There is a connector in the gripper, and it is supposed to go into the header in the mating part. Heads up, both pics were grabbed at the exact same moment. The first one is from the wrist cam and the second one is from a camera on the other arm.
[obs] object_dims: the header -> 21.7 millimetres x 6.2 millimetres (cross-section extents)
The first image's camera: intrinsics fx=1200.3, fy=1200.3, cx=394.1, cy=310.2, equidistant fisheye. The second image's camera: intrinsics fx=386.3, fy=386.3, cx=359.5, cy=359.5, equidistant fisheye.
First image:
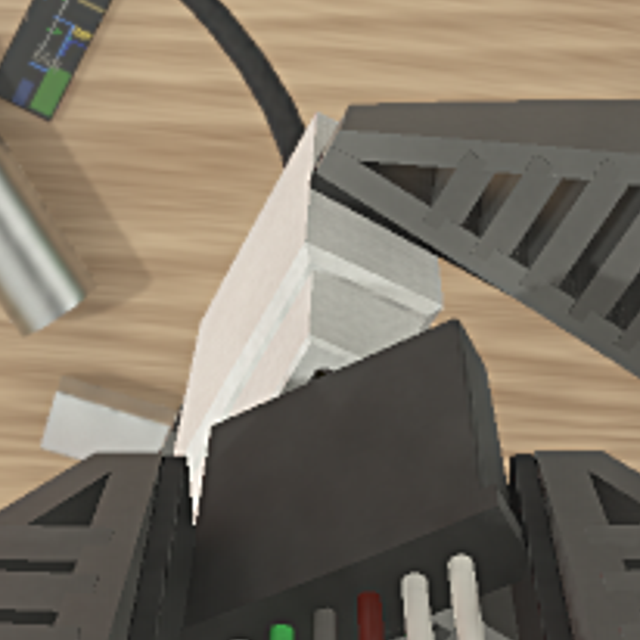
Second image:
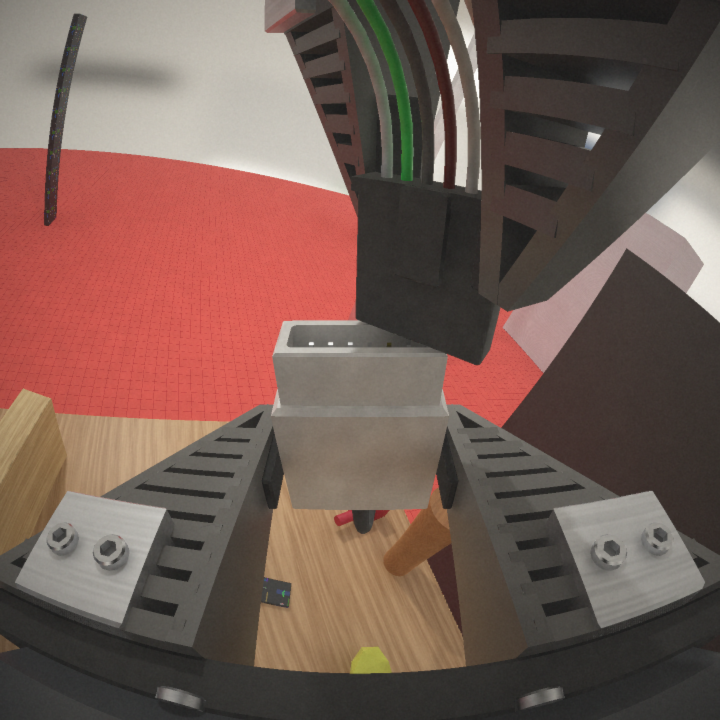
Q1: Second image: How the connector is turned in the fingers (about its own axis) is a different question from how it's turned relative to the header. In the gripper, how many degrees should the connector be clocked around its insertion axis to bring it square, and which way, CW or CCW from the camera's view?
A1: 28° CW
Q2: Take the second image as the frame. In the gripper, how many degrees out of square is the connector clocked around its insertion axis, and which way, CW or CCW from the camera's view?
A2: 28° CCW
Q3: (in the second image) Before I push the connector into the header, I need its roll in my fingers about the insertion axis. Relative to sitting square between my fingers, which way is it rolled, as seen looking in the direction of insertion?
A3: Counterclockwise
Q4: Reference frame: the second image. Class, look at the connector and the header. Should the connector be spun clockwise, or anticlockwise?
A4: anticlockwise
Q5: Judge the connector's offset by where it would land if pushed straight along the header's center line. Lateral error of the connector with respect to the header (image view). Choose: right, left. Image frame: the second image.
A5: Right
